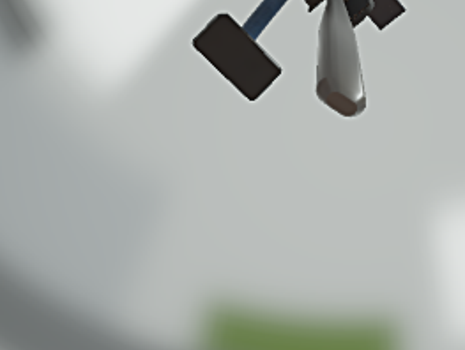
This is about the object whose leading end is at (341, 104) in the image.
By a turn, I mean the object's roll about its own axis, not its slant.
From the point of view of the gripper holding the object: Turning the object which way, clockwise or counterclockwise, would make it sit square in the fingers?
counterclockwise

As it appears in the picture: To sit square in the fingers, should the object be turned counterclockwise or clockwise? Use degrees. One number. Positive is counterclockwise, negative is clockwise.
-13

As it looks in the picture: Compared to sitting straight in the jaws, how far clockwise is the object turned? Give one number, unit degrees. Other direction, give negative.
-13

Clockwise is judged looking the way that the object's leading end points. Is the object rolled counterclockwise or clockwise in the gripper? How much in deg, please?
clockwise, 13°
